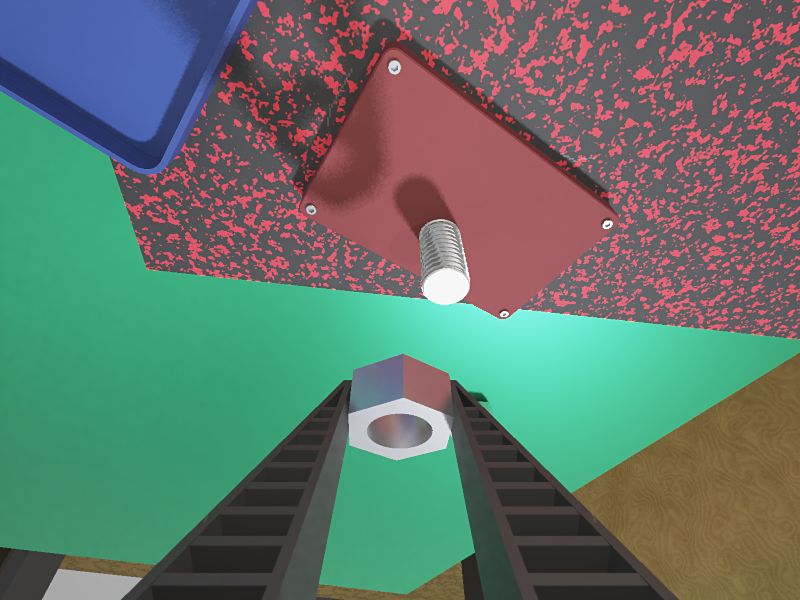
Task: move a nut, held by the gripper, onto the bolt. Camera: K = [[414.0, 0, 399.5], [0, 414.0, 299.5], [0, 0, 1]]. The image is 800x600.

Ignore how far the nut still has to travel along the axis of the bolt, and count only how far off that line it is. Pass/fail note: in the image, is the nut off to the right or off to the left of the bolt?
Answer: Off to the left

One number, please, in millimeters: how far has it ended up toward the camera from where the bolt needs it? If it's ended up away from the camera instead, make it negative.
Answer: -9 mm

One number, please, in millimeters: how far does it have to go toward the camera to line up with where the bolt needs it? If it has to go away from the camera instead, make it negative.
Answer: +9 mm
